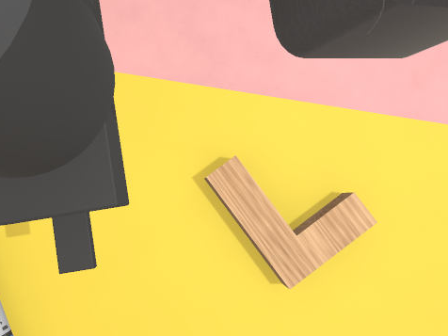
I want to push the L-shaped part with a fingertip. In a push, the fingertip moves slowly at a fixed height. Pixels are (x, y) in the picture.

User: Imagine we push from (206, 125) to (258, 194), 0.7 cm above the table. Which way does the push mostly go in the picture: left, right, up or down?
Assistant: down

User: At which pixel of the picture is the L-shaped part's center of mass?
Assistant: (284, 223)

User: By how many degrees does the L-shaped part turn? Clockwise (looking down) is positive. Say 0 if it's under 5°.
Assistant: 0
